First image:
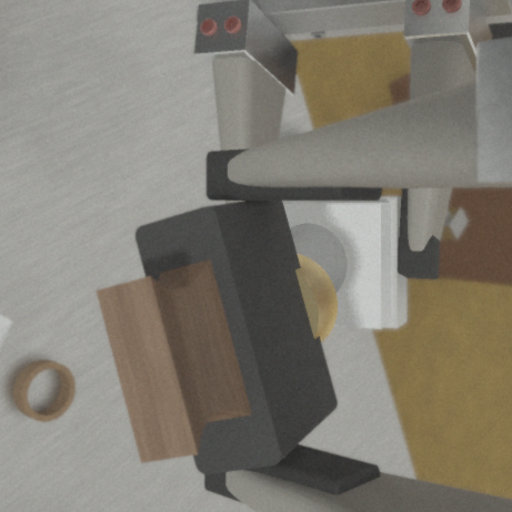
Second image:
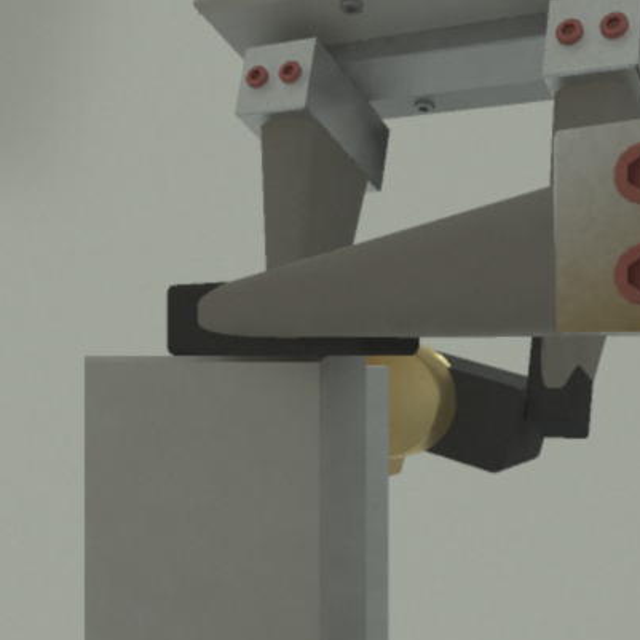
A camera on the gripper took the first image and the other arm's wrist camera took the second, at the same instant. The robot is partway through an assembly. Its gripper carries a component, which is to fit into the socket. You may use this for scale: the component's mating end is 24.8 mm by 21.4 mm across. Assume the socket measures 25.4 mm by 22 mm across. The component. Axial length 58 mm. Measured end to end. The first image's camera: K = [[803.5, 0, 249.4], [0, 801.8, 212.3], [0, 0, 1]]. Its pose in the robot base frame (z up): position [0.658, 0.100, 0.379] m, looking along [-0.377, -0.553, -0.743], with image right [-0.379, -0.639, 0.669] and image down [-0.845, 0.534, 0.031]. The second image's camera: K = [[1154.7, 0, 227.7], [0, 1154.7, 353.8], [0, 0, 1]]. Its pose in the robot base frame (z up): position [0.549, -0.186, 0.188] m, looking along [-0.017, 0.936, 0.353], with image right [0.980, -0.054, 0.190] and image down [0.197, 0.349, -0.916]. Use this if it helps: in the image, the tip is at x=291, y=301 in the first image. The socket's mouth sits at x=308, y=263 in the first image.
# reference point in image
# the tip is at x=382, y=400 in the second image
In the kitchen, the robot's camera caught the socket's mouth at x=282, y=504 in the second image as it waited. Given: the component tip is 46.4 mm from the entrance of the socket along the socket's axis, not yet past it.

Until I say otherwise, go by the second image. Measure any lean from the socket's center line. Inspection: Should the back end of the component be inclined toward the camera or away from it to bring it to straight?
The back end should be inclined 2° toward the camera.

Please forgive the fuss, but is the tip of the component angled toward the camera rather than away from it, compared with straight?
Yes

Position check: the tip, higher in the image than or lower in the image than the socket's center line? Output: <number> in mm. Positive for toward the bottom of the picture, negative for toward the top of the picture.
-13.7

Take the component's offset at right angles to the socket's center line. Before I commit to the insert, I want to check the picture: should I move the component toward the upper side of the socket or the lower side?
Move it toward the lower side in the picture.

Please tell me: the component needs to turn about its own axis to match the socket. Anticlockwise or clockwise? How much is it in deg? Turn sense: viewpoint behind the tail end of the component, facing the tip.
15° clockwise

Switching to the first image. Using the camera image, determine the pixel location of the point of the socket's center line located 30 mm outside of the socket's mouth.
x=264, y=274

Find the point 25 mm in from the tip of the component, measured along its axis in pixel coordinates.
x=241, y=325

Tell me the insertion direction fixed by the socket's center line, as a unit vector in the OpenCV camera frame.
[0.41, -0.03, 0.91]

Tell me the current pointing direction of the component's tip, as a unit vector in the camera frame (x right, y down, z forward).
[0.41, -0.07, 0.91]

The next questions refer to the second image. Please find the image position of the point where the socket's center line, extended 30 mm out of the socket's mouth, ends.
x=365, y=483

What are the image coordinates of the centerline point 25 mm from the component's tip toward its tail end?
x=425, y=395

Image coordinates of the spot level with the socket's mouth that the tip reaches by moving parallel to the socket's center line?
x=260, y=411

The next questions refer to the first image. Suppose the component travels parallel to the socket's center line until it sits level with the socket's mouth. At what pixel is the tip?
x=355, y=279
